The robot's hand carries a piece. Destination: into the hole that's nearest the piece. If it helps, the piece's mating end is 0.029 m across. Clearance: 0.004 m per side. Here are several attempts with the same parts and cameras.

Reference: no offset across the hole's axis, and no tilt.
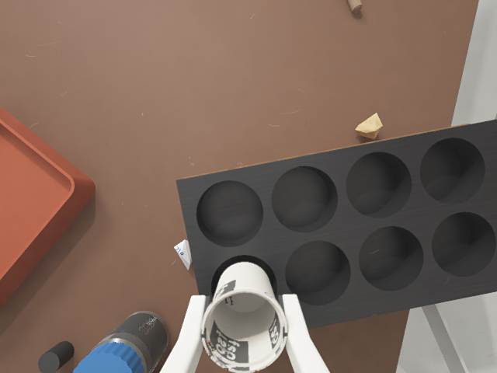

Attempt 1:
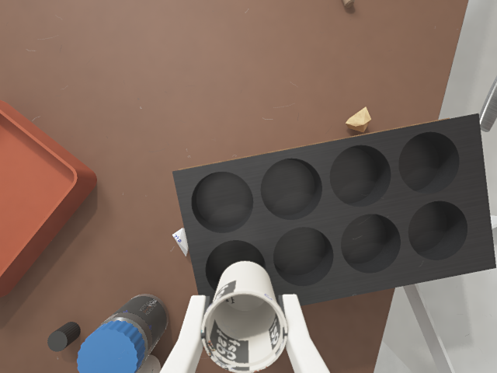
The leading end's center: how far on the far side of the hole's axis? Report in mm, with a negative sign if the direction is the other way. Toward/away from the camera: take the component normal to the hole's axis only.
4
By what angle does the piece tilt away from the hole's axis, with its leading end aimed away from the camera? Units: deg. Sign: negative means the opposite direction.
0
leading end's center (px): (245, 286)

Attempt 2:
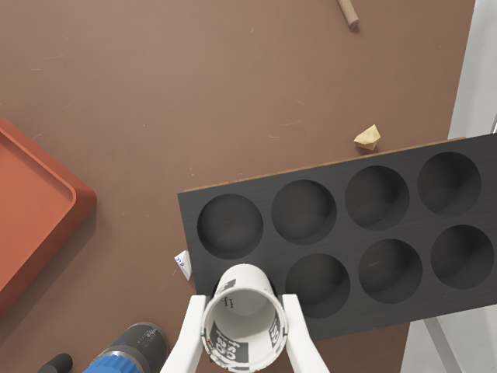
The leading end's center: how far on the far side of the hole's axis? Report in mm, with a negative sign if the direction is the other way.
-6
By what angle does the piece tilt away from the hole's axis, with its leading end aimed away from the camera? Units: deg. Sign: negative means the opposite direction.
2
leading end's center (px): (244, 290)

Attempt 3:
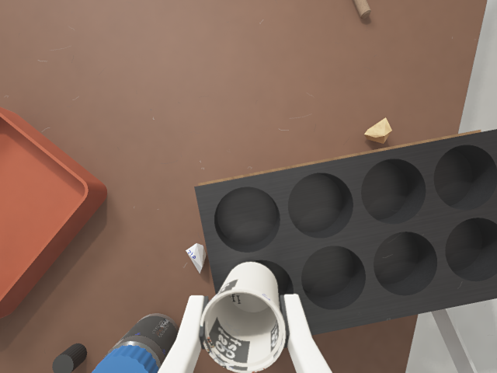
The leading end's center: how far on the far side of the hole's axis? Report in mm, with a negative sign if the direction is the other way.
-4
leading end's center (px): (251, 287)

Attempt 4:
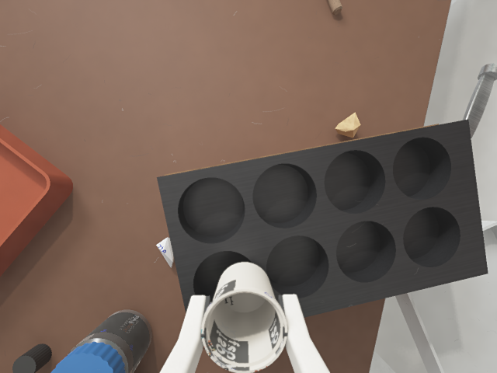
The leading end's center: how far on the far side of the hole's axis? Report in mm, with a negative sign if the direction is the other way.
2
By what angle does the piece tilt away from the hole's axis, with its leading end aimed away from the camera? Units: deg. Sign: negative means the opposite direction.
1
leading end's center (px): (244, 287)
